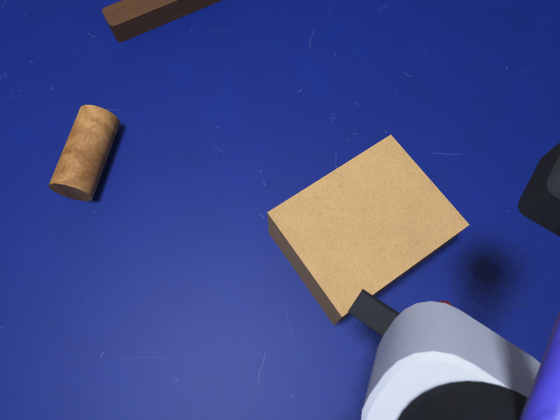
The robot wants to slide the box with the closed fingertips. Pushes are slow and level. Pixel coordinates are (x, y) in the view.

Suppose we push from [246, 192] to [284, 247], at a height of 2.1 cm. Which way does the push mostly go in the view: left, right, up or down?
down

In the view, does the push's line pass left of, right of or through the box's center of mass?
Left of it

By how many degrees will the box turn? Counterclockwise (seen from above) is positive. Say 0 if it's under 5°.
19
